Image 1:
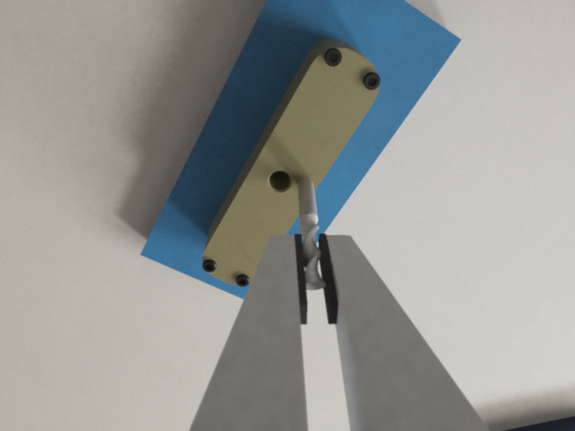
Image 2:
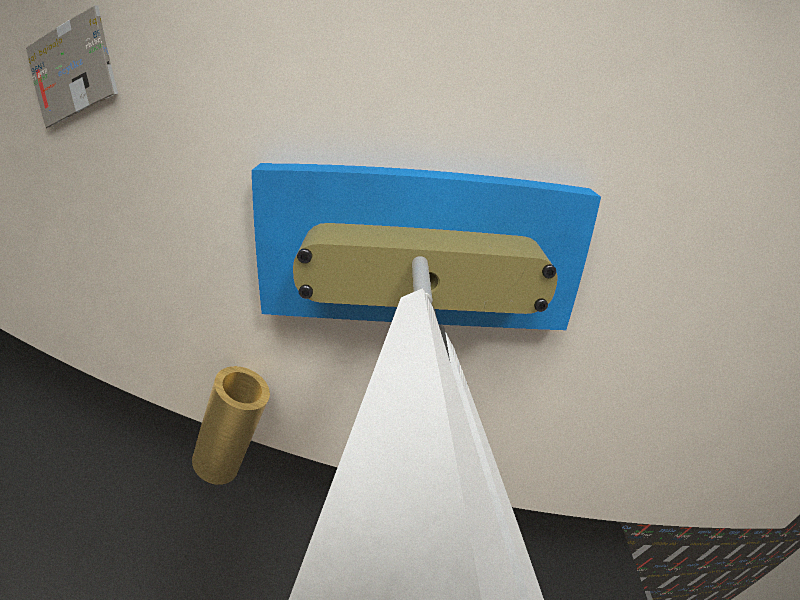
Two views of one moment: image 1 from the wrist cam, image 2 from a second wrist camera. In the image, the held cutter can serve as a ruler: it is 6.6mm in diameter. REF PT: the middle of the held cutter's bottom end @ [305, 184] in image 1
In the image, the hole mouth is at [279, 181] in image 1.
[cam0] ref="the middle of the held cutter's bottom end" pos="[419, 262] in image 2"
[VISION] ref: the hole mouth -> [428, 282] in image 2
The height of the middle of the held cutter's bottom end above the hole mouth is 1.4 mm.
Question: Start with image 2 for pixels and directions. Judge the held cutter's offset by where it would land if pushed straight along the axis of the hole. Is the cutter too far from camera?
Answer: No

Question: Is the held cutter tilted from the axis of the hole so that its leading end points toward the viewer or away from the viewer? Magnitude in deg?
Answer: 0.9 degrees toward

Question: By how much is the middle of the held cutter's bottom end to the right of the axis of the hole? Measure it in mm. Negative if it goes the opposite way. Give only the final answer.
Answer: -2

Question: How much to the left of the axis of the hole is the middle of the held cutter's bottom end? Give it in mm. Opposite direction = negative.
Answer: 2
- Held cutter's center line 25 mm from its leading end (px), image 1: [308, 212]
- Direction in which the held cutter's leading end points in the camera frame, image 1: [0.00, -0.47, 0.88]
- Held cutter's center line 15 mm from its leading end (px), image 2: [421, 279]
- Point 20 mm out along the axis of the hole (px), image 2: [431, 306]
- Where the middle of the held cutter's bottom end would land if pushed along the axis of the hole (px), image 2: [419, 261]
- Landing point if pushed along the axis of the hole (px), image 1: [305, 183]
